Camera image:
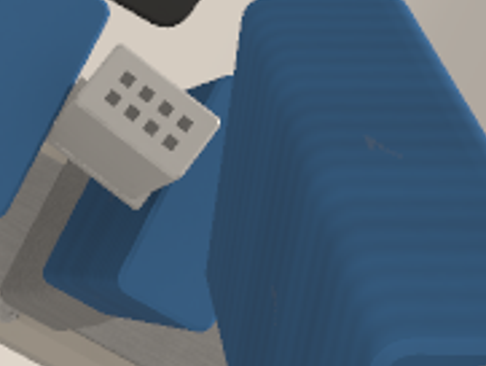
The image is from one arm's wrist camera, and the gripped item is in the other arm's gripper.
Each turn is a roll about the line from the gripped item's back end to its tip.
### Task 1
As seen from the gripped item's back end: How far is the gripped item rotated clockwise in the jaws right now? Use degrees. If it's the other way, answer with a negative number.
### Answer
-10
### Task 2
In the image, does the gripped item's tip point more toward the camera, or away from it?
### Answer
toward
